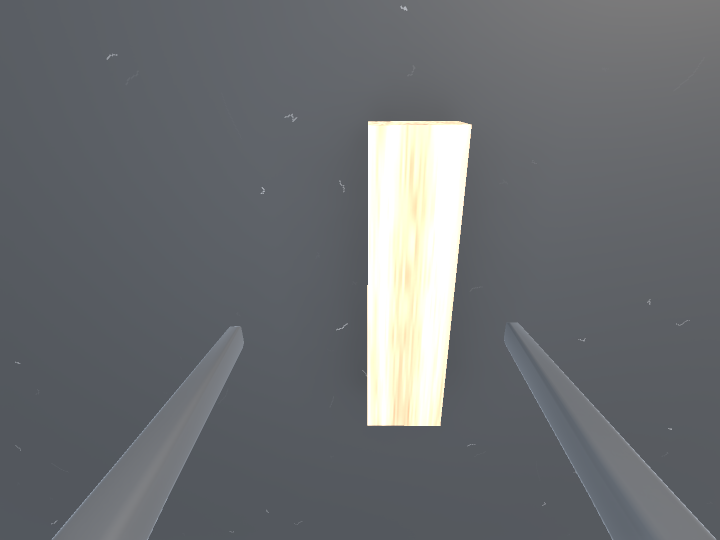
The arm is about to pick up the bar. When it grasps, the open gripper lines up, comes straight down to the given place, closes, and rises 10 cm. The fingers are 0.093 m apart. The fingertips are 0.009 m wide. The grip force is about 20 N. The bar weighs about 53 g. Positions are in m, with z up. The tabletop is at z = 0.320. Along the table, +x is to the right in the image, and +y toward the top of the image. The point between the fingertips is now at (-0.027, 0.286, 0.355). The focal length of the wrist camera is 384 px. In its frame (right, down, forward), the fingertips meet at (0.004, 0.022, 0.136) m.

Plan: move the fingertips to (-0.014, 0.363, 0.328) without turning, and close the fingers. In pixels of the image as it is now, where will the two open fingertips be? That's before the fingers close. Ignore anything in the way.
(276, 97) and (554, 88)

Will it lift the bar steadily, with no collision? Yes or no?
No

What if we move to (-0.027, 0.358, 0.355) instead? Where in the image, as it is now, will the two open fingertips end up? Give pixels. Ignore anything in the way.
(212, 118) and (547, 108)

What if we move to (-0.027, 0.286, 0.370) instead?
(229, 360) and (519, 356)

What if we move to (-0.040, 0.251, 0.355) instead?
(222, 408) and (458, 406)
